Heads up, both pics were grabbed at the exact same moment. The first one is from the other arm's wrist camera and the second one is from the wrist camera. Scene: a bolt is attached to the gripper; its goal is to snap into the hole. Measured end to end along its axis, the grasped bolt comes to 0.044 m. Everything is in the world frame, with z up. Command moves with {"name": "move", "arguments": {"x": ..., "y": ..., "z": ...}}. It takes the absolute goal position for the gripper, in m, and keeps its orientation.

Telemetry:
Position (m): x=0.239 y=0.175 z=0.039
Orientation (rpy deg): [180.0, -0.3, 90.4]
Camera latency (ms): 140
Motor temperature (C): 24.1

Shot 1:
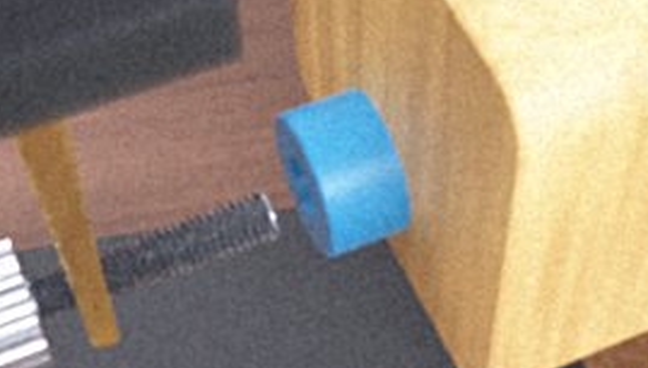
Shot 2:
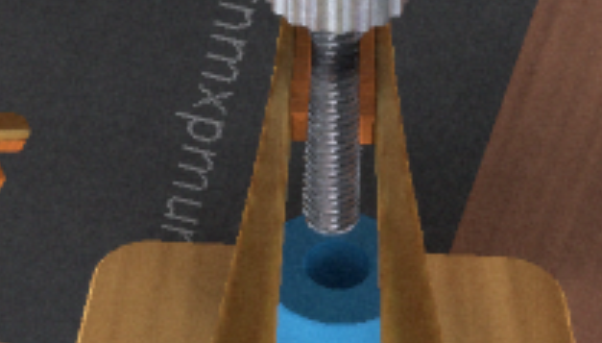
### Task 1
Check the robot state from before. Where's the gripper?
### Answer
x=0.239 y=0.175 z=0.039
